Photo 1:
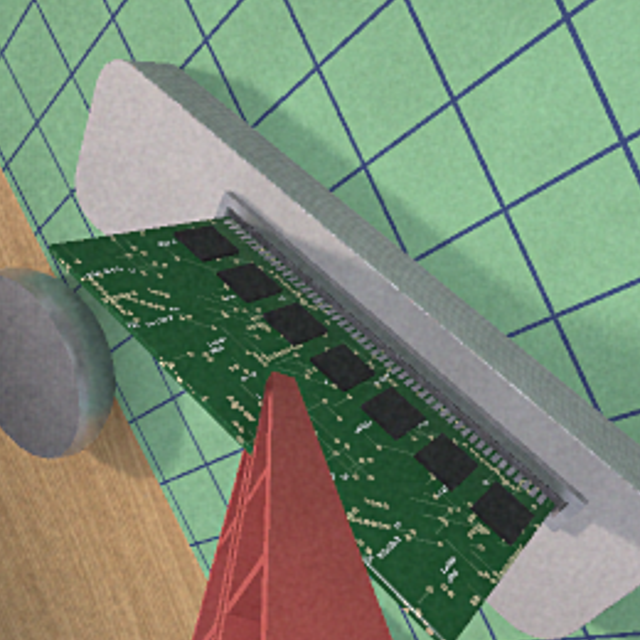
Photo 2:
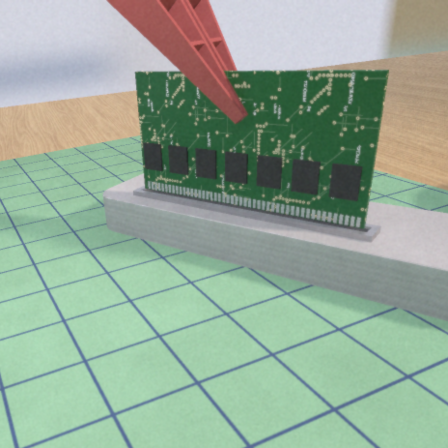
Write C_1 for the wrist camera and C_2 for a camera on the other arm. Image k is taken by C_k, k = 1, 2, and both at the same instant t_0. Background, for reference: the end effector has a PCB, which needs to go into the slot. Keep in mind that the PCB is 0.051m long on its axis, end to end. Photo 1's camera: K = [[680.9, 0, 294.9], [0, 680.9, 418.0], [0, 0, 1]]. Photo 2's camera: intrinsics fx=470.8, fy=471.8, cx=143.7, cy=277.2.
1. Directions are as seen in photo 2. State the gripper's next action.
It's lined up and straight, so guide it straight in.
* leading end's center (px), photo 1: [377, 350]
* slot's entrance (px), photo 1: [377, 349]
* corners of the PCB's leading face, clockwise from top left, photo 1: [237, 222], [546, 495], [541, 499], [234, 228]
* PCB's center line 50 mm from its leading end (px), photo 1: [228, 424]
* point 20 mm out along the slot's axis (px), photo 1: [327, 374]
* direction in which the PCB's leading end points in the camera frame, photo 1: [0.59, -0.32, 0.74]
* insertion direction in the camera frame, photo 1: [0.59, -0.33, 0.74]
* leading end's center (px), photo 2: [238, 205]
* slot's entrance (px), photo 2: [238, 205]
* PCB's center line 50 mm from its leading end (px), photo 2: [240, 73]
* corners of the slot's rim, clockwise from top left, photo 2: [142, 189], [147, 187], [367, 227], [364, 231]
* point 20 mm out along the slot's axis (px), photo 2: [239, 157]
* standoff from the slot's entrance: 0 mm
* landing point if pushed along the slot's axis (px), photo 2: [238, 205]
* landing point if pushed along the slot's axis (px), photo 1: [377, 350]
